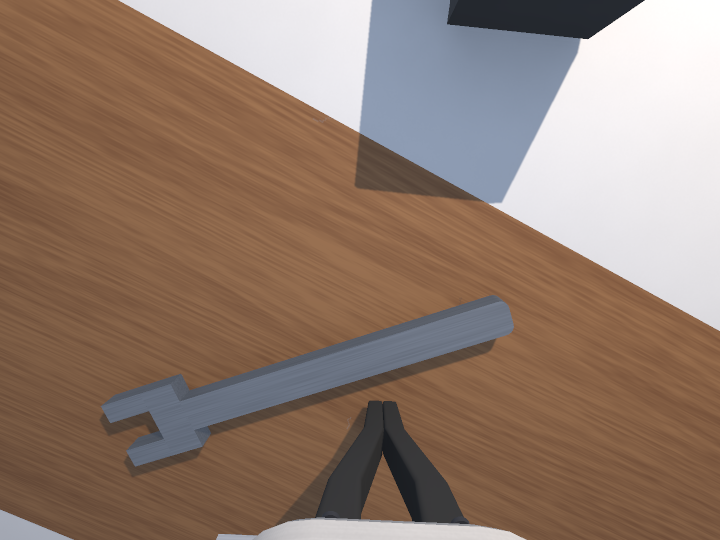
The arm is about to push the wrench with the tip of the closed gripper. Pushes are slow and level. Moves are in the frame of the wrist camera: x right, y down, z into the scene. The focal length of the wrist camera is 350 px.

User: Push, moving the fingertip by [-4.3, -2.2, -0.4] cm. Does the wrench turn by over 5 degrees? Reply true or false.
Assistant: true

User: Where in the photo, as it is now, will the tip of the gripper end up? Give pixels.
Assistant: [289, 370]
